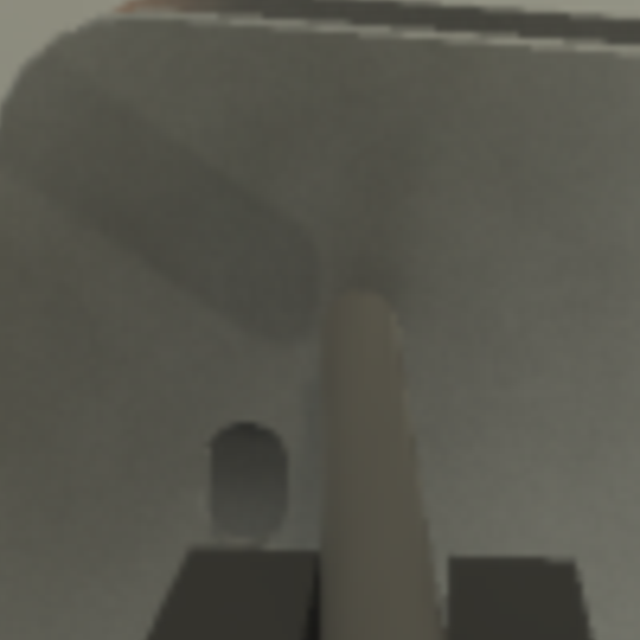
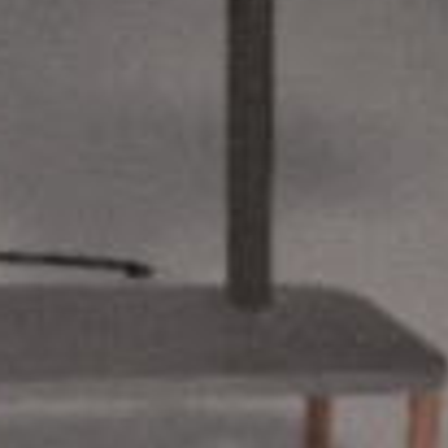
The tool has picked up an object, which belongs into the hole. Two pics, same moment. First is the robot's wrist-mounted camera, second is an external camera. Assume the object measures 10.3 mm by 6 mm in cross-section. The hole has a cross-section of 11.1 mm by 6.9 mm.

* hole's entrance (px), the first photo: [245, 487]
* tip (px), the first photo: [359, 354]
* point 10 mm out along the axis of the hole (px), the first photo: [232, 525]
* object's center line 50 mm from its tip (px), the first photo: [373, 568]
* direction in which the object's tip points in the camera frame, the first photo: [-0.14, -0.24, 0.96]
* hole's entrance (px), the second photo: [274, 316]
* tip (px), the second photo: [249, 303]
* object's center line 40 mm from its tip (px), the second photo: [249, 58]
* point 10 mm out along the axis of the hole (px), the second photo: [278, 258]
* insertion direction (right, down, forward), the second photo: [-0.07, 0.97, 0.24]
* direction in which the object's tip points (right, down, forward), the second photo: [0.00, 0.97, 0.26]
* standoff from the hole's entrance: 0.56 cm
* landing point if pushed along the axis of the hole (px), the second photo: [247, 336]
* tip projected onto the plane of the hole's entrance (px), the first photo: [362, 338]
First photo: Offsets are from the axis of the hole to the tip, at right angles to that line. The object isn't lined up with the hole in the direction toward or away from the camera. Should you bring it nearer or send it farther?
Farther
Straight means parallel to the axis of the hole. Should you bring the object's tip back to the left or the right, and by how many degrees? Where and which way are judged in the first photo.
The right, 4°
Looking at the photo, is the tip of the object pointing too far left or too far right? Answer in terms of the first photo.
It's pointing too far left.
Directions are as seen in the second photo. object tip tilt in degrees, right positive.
3
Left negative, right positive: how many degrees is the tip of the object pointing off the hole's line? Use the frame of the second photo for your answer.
3°
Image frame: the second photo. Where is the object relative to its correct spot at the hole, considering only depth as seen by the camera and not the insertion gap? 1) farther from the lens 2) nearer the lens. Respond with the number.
2
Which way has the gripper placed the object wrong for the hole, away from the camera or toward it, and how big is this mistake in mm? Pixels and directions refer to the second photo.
Toward the camera, 15.3 mm.
